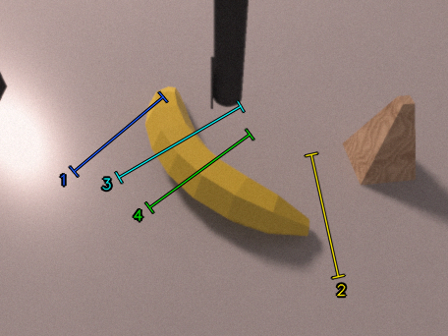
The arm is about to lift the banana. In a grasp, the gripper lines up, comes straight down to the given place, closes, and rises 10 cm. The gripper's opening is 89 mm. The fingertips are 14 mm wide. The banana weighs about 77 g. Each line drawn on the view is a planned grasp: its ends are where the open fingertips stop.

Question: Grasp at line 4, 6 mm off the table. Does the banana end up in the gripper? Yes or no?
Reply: Yes
